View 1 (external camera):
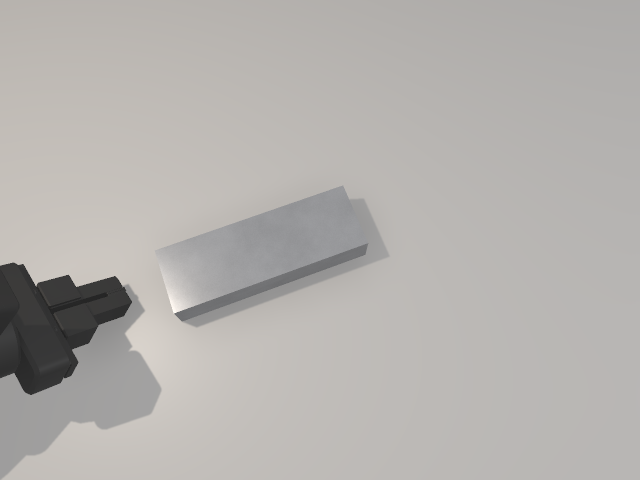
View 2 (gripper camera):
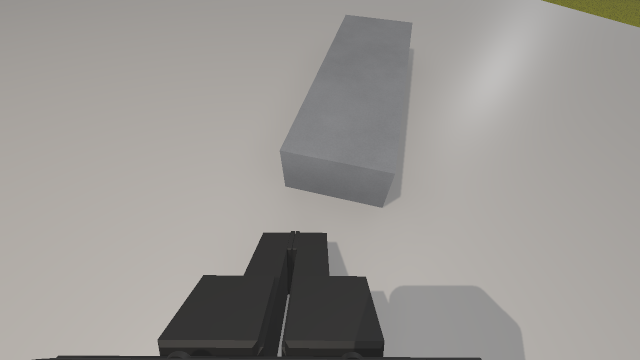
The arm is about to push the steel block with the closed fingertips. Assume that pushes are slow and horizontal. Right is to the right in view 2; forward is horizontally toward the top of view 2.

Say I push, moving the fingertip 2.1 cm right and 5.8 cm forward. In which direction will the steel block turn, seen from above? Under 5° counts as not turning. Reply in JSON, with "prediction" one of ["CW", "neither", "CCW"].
{"prediction": "neither"}
